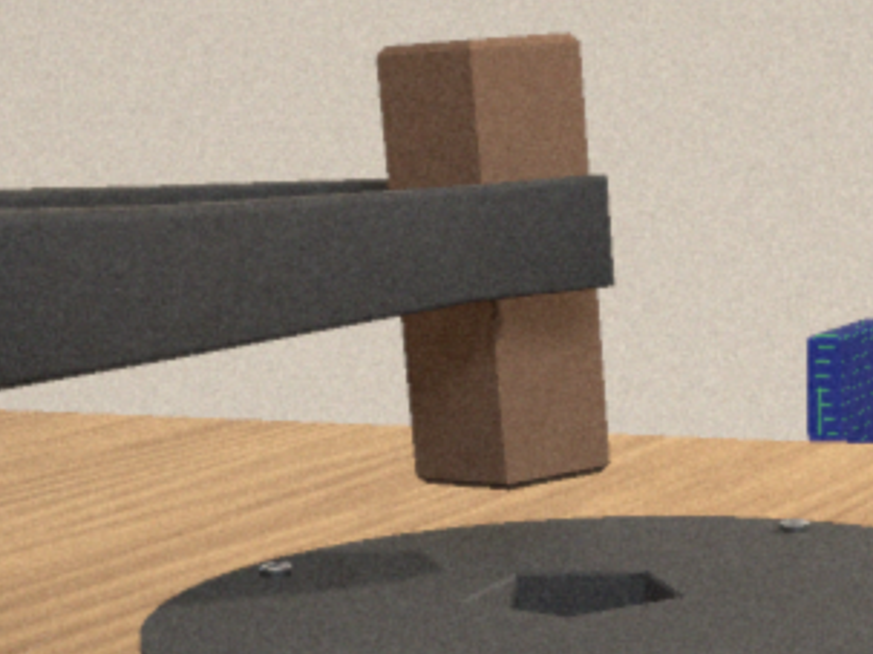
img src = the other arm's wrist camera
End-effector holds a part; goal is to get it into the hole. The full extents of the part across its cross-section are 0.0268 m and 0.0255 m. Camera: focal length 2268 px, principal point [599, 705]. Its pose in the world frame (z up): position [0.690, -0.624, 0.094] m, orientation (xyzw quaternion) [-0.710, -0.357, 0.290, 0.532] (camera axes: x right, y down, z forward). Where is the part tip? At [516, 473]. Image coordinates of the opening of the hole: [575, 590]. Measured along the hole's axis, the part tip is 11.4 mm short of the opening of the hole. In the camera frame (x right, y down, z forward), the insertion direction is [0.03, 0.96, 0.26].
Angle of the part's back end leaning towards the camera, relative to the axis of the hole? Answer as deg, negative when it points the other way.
0.8

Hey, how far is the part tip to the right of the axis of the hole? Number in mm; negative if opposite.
-7.3

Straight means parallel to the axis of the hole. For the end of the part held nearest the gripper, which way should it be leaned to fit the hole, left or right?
right

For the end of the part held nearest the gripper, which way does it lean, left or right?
left

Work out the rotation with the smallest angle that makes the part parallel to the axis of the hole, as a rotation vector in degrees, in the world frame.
[-2, 1, 0]

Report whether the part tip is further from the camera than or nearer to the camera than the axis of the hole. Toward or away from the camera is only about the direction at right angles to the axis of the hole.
Further

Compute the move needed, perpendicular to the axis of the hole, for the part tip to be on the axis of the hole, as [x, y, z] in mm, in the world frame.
[25.4, -8.0, 0.0]

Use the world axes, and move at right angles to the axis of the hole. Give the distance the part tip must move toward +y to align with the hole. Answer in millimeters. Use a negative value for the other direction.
-8.0

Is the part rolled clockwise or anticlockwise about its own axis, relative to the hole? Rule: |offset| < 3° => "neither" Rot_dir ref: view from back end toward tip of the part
neither

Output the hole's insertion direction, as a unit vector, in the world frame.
[0.00, 0.00, -1.00]

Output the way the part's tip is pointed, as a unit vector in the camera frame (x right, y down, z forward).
[0.07, 0.96, 0.28]

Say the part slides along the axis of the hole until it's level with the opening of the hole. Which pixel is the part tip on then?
[519, 553]

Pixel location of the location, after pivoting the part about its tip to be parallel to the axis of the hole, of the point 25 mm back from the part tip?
[508, 291]
